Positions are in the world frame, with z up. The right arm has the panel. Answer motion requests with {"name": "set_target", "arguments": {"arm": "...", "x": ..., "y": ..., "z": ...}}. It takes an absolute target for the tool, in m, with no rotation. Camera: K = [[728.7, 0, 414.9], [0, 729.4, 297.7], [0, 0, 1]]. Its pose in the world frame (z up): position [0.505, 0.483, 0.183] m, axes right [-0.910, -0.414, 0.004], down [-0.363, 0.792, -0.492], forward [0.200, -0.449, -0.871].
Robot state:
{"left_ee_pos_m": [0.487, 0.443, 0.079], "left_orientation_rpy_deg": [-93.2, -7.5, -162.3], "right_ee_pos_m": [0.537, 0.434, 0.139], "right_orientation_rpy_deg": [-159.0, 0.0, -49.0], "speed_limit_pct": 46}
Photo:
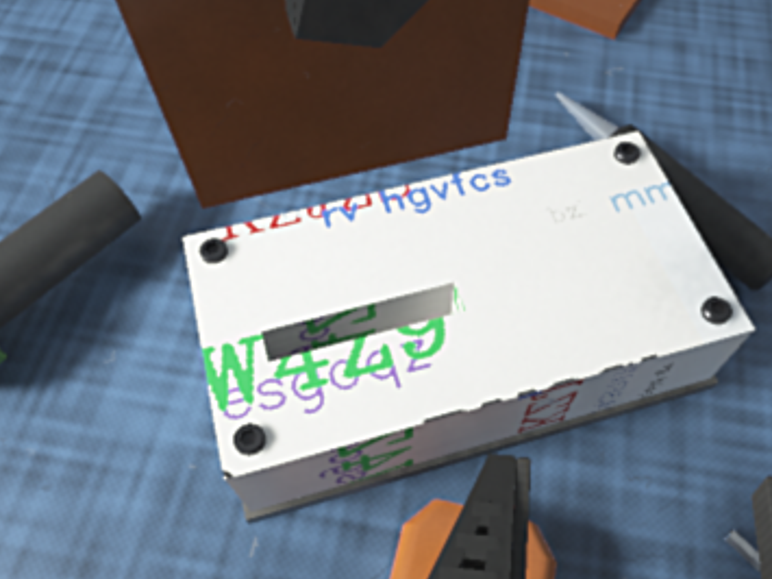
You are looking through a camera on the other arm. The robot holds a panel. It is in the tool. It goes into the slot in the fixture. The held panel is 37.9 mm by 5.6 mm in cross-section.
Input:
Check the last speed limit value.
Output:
46%

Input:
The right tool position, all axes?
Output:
[0.537, 0.434, 0.139]
